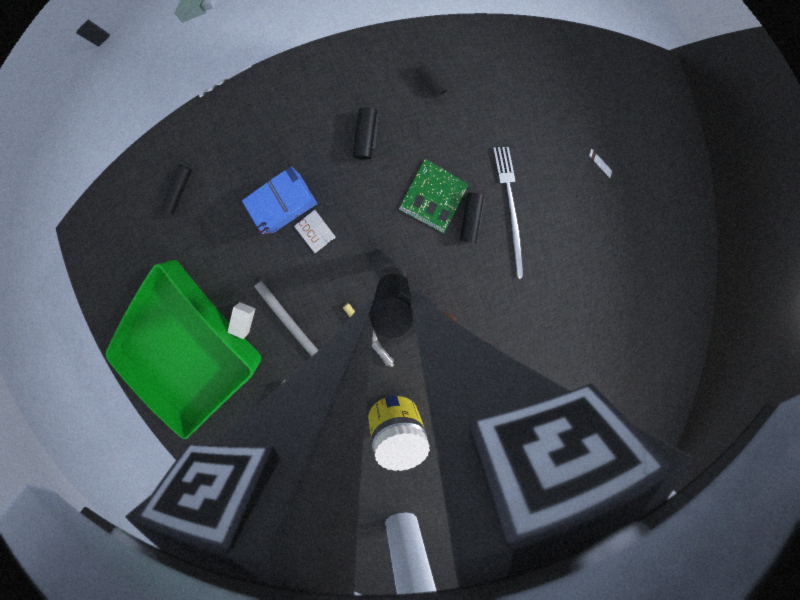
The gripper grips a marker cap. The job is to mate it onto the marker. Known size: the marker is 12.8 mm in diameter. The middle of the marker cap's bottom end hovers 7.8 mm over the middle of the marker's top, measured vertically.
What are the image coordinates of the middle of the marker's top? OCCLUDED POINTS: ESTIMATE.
(398, 282)
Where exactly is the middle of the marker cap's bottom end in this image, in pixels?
(392, 288)
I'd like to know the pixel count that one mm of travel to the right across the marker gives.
1.7
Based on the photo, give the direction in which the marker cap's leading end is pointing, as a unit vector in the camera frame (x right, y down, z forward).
[-0.01, -0.29, 0.96]
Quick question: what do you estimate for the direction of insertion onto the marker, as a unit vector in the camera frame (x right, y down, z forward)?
[-0.15, -0.26, 0.95]
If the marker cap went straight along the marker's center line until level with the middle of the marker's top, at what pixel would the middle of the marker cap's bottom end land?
(390, 285)
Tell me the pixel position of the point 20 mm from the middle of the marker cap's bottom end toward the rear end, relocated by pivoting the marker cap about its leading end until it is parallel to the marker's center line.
(398, 297)
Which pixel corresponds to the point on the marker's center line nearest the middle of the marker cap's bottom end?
(400, 285)
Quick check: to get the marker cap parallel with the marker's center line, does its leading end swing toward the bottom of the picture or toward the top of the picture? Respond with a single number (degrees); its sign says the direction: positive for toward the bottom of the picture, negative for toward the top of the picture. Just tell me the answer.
1.2
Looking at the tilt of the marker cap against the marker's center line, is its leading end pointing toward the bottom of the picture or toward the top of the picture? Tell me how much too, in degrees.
1.2° up
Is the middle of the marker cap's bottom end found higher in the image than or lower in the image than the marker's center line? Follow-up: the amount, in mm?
1.3 mm lower
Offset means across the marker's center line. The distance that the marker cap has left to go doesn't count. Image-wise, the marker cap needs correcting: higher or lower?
Higher
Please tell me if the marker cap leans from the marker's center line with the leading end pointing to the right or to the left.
Right
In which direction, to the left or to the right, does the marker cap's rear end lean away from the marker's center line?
Left
